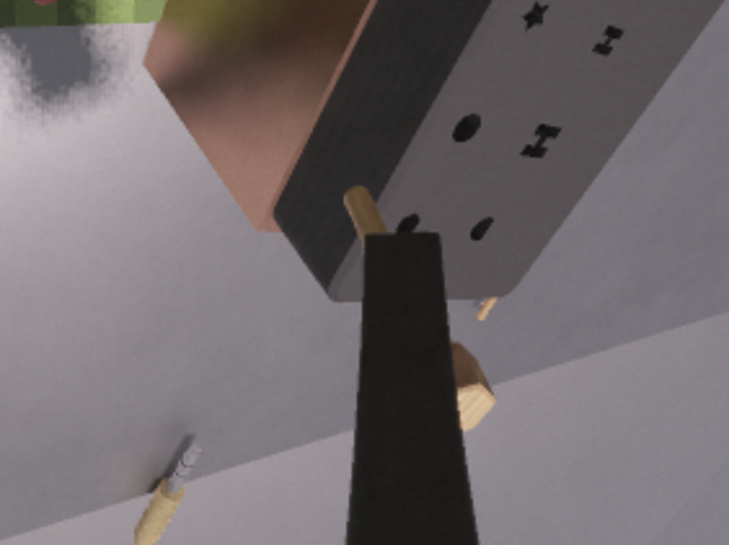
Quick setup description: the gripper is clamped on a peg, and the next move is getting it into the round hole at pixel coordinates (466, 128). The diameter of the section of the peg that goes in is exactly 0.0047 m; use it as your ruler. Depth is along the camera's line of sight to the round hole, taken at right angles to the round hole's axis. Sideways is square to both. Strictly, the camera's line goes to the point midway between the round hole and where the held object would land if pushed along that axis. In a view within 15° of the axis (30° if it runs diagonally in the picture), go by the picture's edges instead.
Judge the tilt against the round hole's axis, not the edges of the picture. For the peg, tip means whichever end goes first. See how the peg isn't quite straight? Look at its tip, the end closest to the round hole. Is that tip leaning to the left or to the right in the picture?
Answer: Right
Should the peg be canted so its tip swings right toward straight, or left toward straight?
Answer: Left
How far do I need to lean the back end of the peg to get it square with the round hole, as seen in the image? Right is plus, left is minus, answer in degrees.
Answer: 9°
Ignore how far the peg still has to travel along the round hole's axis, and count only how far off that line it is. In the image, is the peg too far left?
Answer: Yes
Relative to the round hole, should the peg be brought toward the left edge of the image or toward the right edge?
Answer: It should be brought toward the right edge.
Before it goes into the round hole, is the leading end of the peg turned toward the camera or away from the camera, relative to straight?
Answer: away
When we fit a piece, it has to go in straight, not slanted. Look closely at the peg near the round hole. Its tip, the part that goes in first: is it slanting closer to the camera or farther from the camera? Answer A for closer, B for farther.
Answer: B
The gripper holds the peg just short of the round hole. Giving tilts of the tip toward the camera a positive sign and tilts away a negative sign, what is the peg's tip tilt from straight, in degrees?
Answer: -10°
